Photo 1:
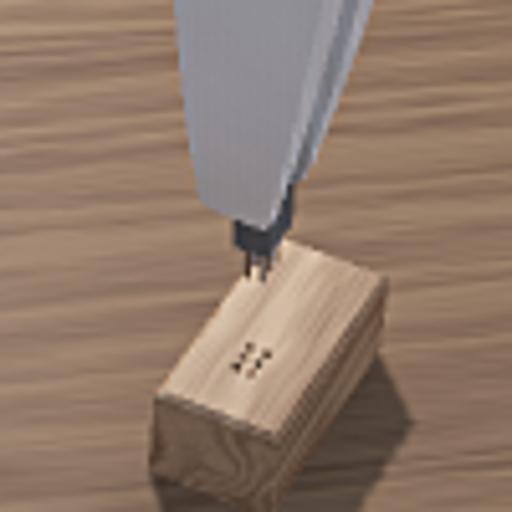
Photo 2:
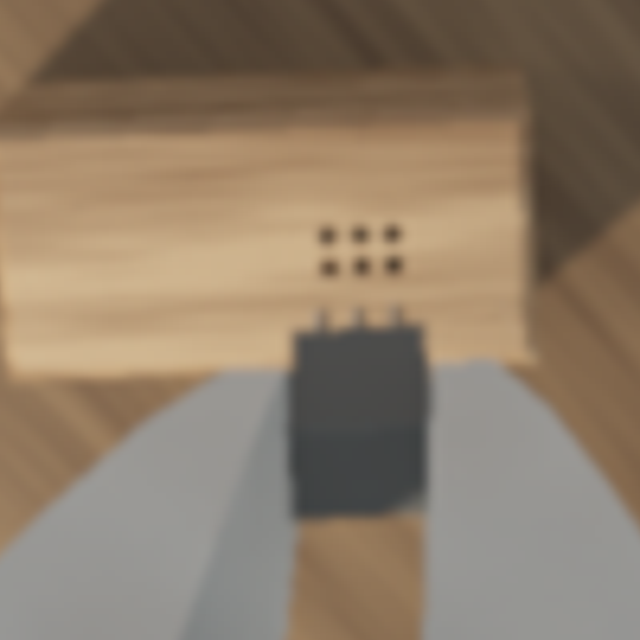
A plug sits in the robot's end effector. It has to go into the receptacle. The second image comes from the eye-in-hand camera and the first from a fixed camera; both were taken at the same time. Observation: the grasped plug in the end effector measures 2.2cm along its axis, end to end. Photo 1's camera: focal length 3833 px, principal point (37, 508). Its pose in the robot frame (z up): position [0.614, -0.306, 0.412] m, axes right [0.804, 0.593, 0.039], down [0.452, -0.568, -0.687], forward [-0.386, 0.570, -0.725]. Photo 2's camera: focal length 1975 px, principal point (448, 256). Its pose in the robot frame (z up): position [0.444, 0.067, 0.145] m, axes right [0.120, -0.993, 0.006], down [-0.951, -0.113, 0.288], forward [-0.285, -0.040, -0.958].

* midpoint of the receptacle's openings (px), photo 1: (251, 360)
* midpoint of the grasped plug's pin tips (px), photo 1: (262, 268)
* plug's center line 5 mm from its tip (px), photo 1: (262, 244)
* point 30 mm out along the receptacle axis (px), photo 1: (267, 218)
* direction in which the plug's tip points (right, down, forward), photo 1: [0.03, 0.68, 0.73]
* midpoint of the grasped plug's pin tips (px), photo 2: (359, 330)
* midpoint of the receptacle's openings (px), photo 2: (361, 251)
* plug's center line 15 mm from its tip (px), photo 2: (361, 420)
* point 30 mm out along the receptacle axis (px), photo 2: (344, 383)
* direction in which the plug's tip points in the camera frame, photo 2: [-0.05, -0.34, 0.94]
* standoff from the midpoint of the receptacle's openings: 20 mm
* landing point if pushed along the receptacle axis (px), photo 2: (369, 246)
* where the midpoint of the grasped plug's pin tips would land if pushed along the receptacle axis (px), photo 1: (251, 363)
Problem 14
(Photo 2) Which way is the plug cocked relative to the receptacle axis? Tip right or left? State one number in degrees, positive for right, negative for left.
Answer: -3
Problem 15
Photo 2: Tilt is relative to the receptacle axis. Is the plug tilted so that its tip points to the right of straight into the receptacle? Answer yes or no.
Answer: no
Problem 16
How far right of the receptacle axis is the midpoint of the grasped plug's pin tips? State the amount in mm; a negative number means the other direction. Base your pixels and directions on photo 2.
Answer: +1
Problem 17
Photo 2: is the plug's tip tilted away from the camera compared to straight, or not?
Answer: no
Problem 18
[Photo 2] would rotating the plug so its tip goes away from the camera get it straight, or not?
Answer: yes
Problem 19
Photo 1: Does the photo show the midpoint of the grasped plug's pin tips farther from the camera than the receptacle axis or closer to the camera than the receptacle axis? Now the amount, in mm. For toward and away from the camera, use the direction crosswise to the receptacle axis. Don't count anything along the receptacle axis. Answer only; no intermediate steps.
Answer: 1 mm closer
